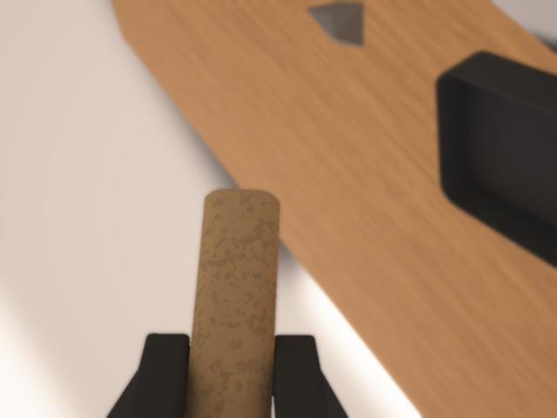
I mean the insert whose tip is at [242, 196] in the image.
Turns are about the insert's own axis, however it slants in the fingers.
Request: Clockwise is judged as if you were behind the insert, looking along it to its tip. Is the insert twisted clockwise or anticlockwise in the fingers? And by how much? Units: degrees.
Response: anticlockwise, 4.1°
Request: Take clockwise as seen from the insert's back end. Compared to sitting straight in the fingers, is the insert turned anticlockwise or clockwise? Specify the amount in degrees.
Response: anticlockwise, 4.1°
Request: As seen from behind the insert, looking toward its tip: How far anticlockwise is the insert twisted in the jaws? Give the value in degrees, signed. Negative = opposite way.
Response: 4.1
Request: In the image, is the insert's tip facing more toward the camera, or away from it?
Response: away
